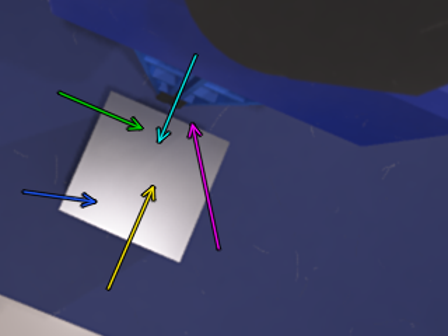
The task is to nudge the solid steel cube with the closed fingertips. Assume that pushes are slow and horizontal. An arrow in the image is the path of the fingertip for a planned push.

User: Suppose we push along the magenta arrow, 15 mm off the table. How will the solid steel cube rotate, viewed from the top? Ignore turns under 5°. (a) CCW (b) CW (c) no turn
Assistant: a
